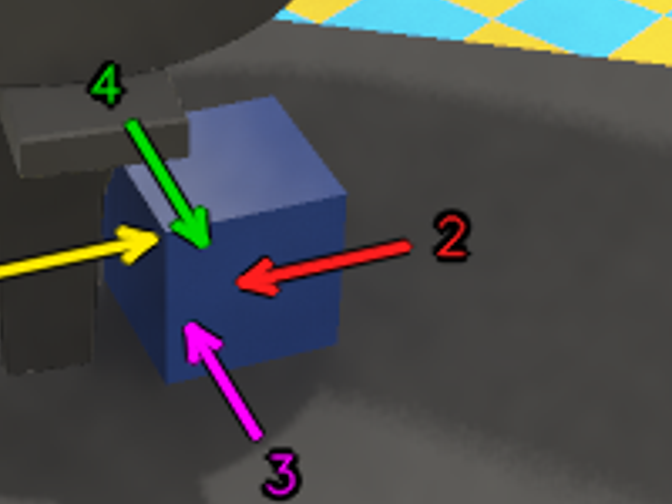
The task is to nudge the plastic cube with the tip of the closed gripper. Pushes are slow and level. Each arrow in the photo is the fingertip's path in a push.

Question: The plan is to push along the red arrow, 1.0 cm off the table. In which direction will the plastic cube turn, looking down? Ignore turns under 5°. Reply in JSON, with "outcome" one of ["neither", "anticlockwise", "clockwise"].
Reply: {"outcome": "clockwise"}
